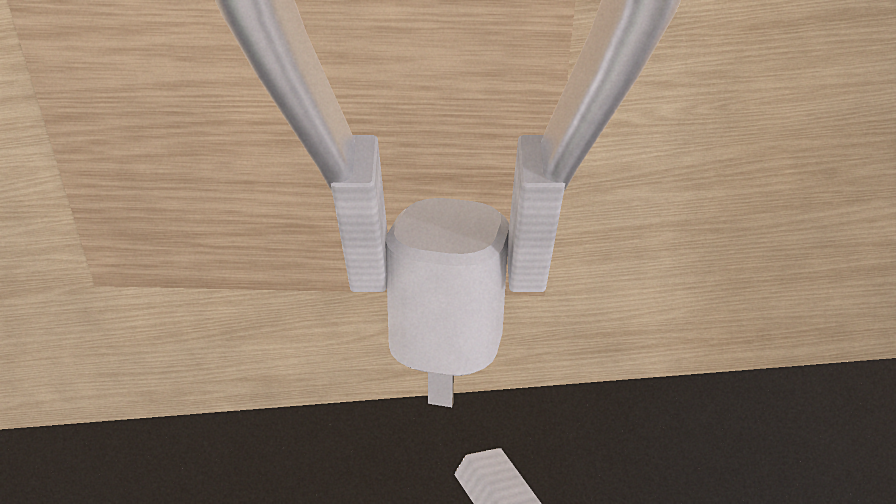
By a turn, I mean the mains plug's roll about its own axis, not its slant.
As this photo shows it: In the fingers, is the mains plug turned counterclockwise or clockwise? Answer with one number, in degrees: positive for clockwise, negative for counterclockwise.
13

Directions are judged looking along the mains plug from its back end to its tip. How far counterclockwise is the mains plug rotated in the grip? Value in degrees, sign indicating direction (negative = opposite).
-13

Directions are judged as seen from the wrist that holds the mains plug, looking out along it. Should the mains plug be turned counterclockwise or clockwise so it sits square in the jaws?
Counterclockwise
